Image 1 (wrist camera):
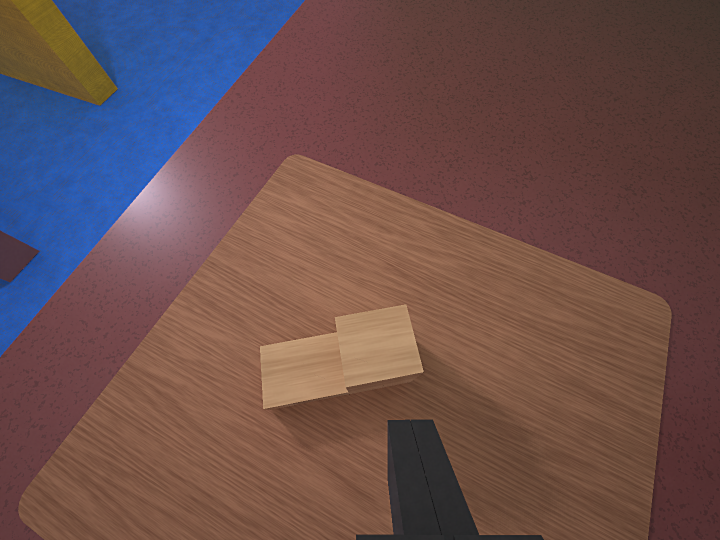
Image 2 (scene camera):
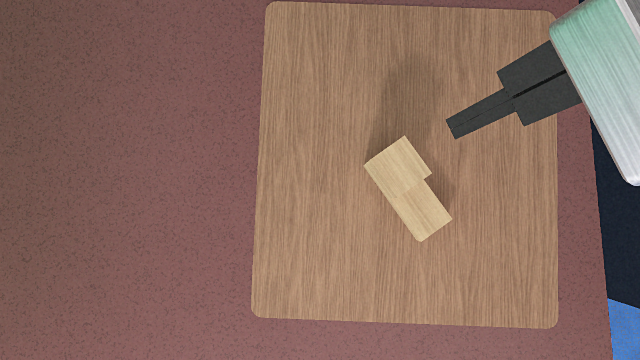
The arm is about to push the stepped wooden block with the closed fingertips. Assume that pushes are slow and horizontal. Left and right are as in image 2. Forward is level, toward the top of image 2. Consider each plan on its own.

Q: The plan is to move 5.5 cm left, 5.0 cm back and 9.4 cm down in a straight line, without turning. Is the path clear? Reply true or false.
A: false

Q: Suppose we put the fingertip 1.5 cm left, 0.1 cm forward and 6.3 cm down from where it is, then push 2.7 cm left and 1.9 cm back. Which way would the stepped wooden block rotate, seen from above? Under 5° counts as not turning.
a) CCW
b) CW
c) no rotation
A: a

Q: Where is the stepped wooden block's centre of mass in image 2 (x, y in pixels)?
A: (402, 181)

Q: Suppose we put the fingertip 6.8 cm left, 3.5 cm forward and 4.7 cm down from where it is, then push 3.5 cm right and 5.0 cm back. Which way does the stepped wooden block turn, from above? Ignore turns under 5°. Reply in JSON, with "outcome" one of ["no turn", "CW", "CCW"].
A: {"outcome": "CW"}

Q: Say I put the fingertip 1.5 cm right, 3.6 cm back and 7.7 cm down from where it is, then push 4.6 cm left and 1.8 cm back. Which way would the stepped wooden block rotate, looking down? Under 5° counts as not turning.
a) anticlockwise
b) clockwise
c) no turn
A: b

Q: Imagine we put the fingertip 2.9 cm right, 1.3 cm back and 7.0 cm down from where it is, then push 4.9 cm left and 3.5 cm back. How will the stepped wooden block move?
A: It slides, and turns clockwise by about 20° (seen from above).

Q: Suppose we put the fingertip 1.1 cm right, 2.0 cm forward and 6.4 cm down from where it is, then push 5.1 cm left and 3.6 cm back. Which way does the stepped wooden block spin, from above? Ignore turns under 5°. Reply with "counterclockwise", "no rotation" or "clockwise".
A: counterclockwise

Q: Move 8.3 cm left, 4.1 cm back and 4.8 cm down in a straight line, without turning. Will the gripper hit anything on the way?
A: Yes

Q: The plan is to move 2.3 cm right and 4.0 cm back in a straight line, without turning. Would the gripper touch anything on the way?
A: No
